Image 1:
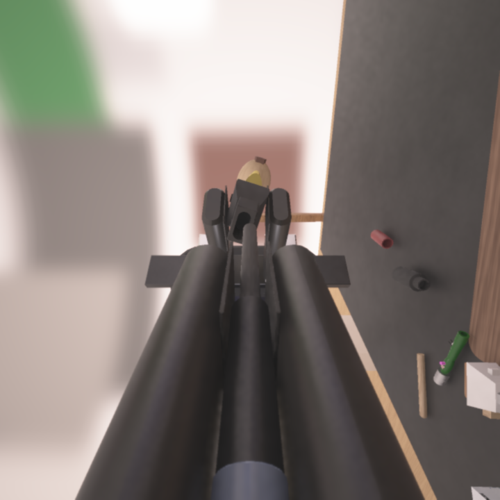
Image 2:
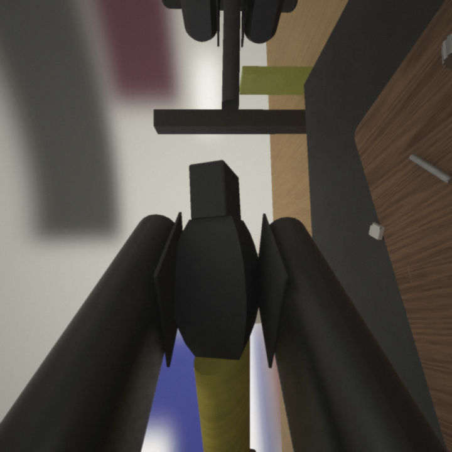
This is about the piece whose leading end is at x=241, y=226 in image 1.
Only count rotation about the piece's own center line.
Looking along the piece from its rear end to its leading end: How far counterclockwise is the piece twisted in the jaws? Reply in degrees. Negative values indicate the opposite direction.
+17
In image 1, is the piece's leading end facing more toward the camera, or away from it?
Toward
